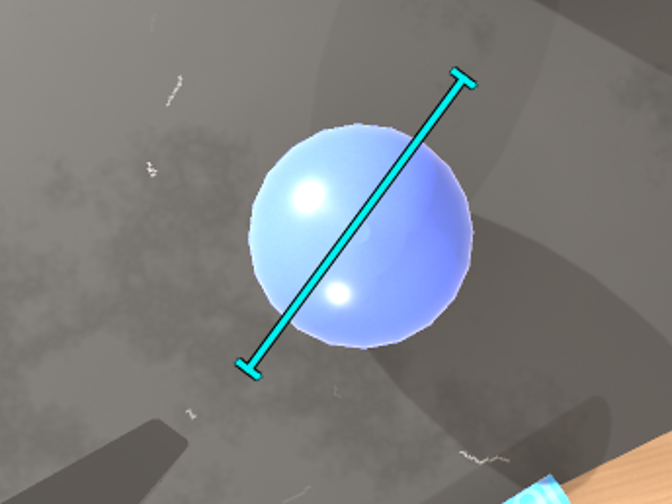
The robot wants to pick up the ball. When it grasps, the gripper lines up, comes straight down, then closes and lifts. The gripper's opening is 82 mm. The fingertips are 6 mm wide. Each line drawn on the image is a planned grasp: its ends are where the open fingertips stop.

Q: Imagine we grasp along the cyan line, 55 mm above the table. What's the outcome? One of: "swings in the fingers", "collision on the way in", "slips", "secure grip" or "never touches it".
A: slips
